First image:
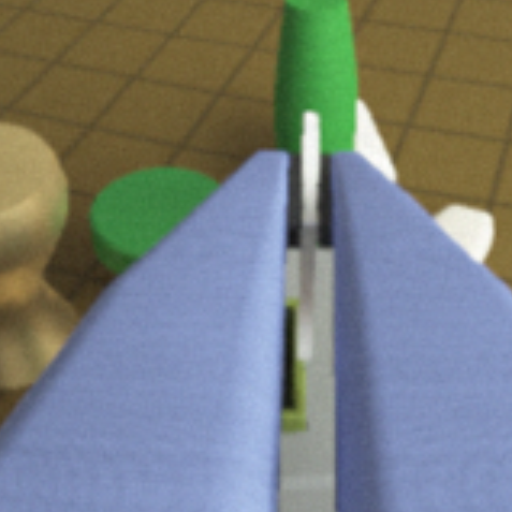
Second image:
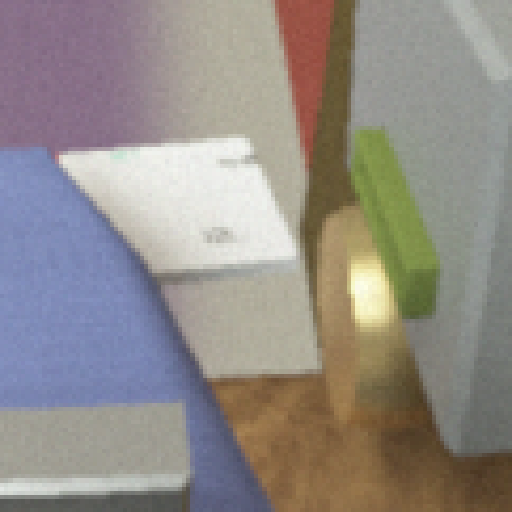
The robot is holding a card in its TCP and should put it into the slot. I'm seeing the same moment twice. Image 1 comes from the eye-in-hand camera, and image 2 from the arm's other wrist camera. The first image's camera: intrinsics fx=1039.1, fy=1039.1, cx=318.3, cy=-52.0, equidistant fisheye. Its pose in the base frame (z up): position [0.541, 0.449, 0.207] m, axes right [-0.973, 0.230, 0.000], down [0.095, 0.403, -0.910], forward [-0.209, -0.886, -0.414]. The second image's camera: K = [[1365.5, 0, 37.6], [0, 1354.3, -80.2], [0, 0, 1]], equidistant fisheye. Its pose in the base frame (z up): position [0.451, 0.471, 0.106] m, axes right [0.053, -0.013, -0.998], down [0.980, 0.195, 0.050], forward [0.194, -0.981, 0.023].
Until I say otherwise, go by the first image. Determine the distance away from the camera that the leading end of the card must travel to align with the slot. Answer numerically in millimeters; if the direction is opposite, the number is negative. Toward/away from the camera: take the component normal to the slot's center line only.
0.3

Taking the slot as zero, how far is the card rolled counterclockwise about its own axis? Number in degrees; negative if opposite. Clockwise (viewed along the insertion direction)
-2

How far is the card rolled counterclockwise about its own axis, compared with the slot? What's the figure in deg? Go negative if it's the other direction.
-2

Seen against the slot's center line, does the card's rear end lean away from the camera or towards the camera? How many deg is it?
7° towards

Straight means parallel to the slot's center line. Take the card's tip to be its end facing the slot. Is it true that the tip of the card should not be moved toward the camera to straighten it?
No

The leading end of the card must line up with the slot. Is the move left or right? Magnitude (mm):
4.1 mm left

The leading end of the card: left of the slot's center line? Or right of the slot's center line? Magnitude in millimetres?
4.1 mm right
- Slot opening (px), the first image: [282, 353]
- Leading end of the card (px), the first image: [305, 303]
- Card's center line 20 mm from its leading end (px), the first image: [308, 221]
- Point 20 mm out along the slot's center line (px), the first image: [279, 270]
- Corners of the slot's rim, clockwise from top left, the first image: [271, 304], [292, 303], [293, 408], [271, 408]
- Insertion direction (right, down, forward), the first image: [0.00, 0.91, 0.41]
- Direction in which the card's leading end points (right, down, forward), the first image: [-0.03, 0.86, 0.52]
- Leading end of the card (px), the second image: [271, 200]
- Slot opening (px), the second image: [375, 219]
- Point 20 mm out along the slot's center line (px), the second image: [209, 230]
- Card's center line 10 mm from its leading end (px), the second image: [187, 209]
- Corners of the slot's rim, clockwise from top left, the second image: [355, 149], [400, 271], [397, 297], [353, 173]
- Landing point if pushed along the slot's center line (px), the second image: [378, 192]
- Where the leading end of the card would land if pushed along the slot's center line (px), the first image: [305, 354]

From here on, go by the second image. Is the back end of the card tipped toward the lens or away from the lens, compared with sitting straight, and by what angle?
Toward the lens, 6°

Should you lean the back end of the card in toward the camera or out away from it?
away
